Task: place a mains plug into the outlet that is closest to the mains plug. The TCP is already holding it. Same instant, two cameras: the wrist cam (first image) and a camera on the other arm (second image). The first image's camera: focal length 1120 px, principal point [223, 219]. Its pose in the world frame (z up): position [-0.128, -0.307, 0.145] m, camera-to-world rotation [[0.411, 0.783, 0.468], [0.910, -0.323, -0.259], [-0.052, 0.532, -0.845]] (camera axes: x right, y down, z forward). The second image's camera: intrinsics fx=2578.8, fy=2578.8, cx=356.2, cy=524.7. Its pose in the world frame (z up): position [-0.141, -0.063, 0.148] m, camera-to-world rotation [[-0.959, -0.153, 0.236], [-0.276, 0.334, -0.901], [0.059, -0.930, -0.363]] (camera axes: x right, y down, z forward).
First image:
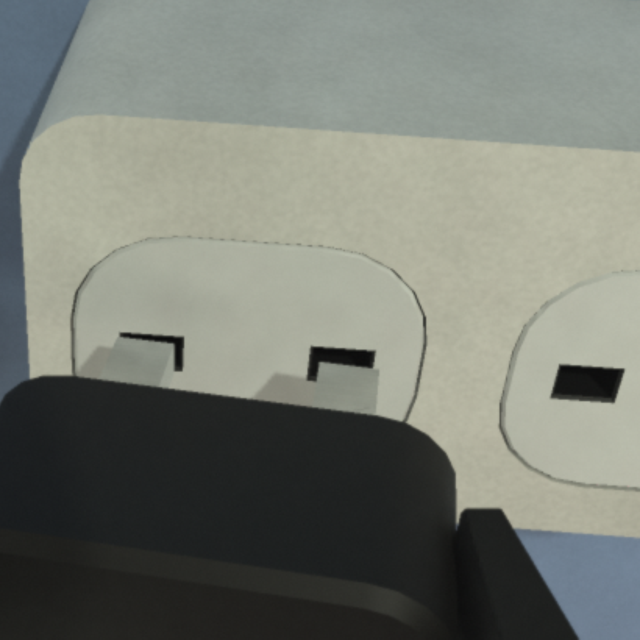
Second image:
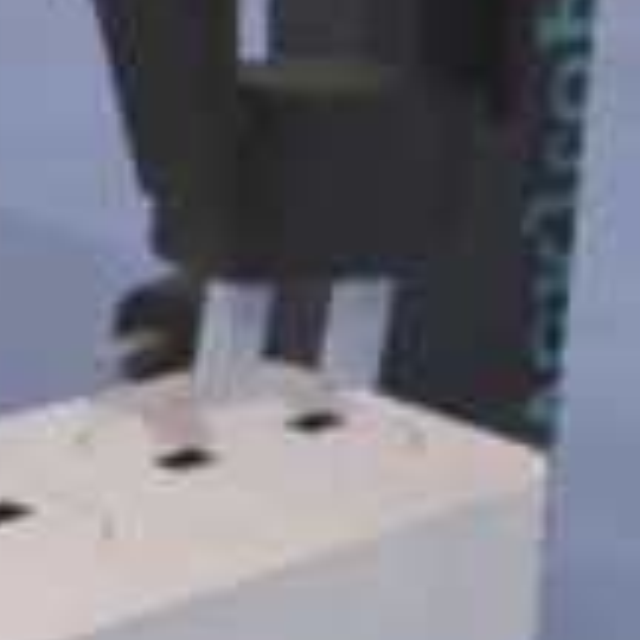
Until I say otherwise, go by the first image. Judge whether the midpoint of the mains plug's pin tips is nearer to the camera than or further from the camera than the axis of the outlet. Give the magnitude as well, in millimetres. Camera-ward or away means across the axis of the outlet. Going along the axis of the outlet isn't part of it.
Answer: 5.1 mm nearer
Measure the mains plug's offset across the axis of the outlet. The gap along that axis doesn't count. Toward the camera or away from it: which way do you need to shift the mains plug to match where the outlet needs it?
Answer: Away
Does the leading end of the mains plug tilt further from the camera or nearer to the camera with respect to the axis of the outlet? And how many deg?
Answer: 3 degrees further
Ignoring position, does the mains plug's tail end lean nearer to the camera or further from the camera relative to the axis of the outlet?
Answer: nearer
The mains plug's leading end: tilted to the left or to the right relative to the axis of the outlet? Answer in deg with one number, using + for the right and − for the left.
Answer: 7
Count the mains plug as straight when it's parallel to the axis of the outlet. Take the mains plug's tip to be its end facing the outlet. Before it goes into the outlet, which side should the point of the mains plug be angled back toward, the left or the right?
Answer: It should be angled back toward the left.
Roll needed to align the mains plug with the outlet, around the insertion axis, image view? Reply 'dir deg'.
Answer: cw 2
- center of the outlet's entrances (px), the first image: [245, 358]
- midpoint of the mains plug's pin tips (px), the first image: [246, 365]
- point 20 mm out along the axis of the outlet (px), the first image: [239, 485]
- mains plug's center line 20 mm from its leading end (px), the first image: [213, 493]
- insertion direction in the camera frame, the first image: [0.05, -0.53, 0.85]
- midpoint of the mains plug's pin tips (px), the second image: [285, 394]
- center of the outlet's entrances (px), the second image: [252, 440]
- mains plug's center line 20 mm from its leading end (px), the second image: [313, 230]
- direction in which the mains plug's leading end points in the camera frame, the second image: [-0.17, 0.94, 0.30]
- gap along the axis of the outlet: 7.3 mm
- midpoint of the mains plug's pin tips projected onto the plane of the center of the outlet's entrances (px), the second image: [282, 452]
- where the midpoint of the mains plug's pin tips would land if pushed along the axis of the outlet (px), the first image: [248, 324]
